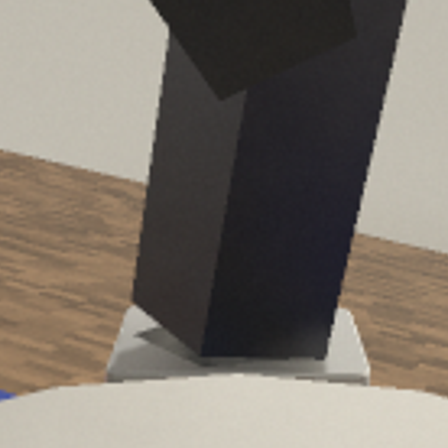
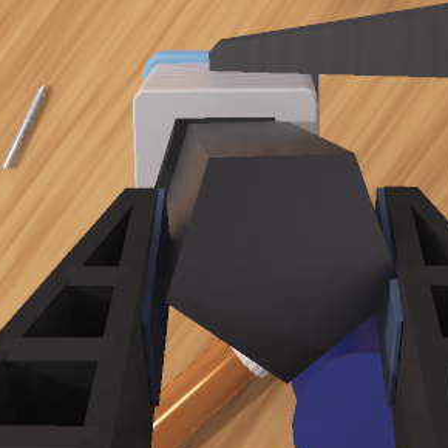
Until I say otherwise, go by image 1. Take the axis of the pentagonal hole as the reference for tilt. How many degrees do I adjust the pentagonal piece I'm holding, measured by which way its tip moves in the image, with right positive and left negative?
9°
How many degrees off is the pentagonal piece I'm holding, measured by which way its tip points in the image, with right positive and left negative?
-9°
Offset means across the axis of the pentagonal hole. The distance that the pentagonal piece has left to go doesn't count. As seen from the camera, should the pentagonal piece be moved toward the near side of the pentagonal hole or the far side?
far
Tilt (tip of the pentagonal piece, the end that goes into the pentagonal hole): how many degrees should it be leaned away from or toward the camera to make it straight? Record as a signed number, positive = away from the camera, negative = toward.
-7°
